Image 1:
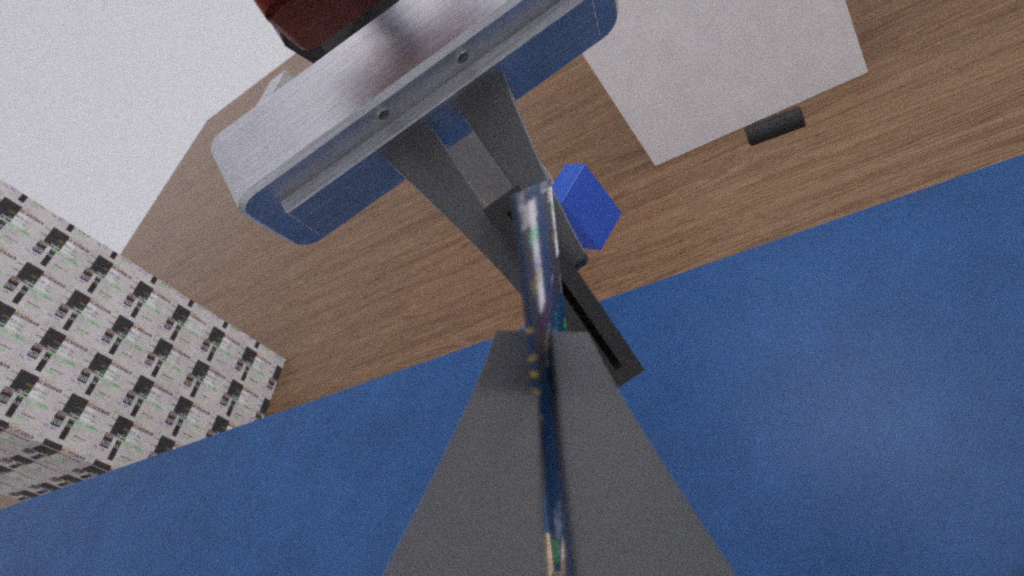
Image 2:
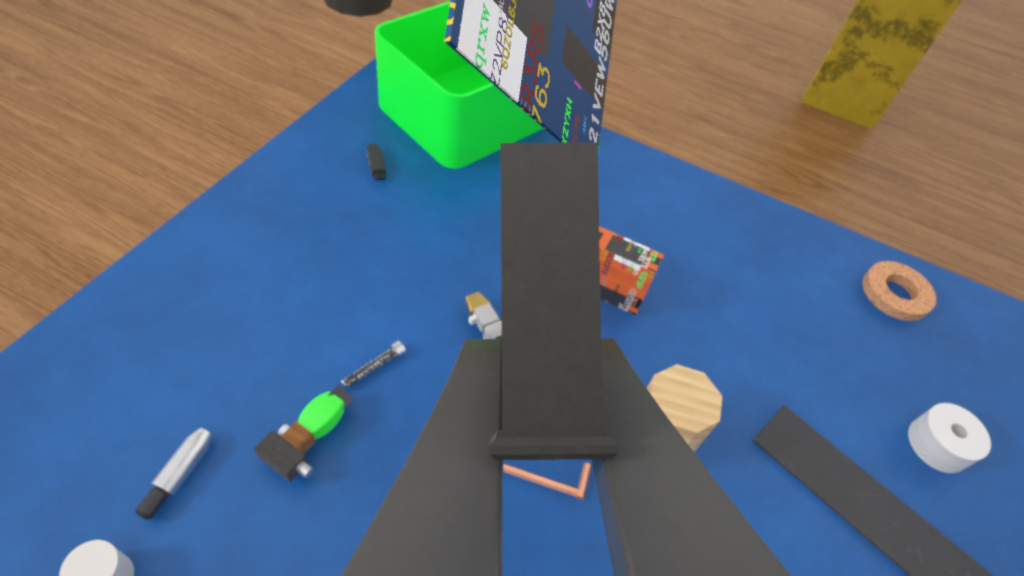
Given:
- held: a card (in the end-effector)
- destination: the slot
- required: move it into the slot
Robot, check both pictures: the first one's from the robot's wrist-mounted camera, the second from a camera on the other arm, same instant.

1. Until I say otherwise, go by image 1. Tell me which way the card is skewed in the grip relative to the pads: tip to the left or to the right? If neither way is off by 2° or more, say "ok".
right

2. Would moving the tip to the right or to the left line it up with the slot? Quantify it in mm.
right, 2.5 mm

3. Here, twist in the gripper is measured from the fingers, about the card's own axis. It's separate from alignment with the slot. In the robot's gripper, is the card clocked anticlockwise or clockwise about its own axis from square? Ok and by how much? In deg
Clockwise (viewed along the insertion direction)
anticlockwise, 8°

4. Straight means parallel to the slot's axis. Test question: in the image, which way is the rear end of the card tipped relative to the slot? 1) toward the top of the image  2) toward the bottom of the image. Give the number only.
2

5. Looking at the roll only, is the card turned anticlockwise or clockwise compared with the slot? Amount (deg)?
clockwise, 28°

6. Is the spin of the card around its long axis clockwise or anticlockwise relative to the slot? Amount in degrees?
clockwise, 28°

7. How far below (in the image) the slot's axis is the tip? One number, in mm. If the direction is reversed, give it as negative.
-3.9

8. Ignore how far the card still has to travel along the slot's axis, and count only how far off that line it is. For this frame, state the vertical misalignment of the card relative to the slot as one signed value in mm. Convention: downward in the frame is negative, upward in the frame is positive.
+3.9 mm
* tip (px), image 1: [559, 280]
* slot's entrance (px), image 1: [565, 290]
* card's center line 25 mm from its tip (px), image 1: [555, 300]
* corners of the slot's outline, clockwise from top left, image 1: [506, 213], [513, 208], [622, 365], [615, 370]
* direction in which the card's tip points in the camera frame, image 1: [0.11, -0.19, 0.98]
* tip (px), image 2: [536, 120]
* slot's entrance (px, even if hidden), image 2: [537, 201]
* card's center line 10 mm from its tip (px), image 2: [544, 63]
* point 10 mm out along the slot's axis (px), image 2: [536, 144]
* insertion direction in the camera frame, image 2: [0.01, 1.00, -0.08]
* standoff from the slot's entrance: 12.6 mm
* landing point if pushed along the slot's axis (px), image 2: [537, 194]
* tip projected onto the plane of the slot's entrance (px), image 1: [556, 276]

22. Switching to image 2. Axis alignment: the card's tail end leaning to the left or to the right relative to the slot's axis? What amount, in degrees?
right, 8°

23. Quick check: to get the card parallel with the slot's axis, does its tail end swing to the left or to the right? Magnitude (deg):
left, 8°
